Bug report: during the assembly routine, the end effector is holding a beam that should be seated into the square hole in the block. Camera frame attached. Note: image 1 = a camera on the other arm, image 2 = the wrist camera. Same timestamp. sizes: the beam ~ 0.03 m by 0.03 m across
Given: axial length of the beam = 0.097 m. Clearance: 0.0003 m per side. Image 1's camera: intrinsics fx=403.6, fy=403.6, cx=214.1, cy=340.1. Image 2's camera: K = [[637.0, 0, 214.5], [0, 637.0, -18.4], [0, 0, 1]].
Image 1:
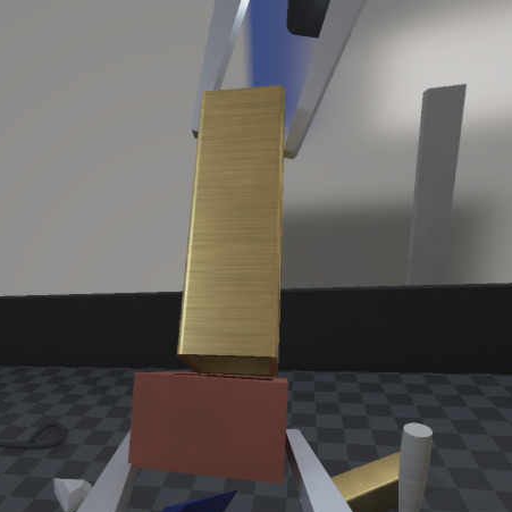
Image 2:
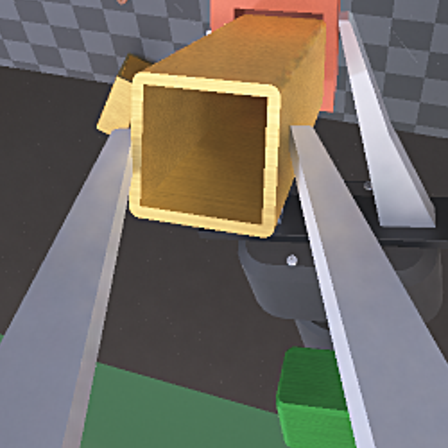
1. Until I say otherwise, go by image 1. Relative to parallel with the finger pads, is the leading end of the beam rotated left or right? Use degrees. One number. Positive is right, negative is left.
15
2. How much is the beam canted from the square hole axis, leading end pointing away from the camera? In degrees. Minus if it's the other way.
-12
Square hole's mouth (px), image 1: (226, 376)
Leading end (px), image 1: (231, 366)
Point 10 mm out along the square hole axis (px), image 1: (228, 346)
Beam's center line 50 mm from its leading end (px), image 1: (239, 229)
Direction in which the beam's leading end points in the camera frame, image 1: [-0.07, 0.96, -0.26]
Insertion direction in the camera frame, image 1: [-0.06, 1.00, -0.06]
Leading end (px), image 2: (280, 60)
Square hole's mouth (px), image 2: (277, 52)
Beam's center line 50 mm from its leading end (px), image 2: (250, 95)
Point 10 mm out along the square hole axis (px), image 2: (273, 63)
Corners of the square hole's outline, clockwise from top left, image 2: (233, 8), (323, 13), (320, 96), (234, 88)
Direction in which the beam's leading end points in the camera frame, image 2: [0.26, -0.07, 0.96]
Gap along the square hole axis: 4 mm
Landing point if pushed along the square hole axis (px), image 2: (281, 56)
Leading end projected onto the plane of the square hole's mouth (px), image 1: (230, 376)
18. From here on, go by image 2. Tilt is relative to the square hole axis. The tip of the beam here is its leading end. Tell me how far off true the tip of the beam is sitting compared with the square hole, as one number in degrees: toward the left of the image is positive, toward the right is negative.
-5°
